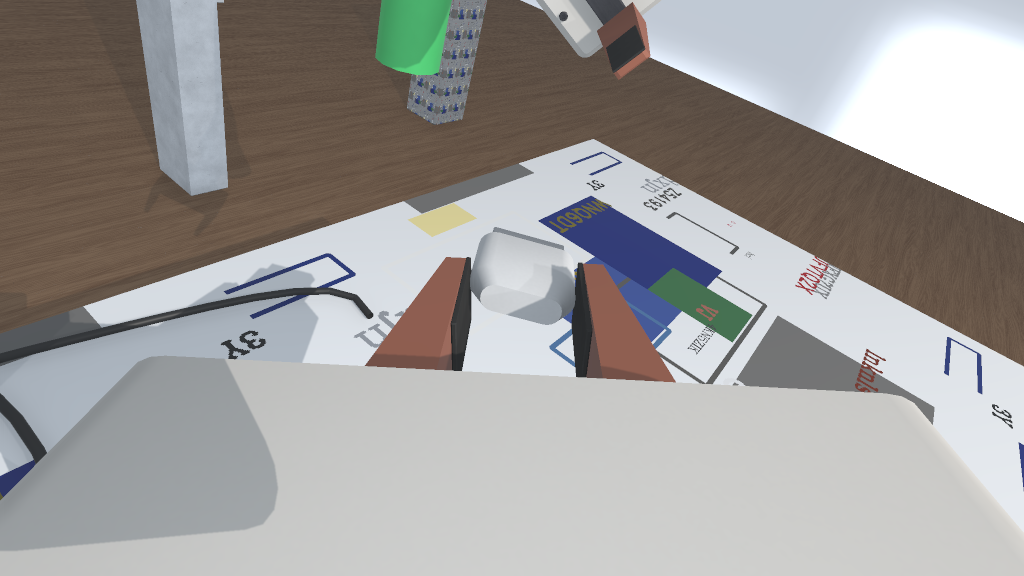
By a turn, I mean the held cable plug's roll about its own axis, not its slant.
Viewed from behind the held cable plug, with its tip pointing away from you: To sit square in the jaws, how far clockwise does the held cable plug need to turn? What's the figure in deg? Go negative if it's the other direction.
-13
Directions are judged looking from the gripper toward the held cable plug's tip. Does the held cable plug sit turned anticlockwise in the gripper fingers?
No
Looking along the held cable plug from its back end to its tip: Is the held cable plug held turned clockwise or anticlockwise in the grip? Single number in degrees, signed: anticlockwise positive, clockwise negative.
-13
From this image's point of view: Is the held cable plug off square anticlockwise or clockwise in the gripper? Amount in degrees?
Clockwise, 13°
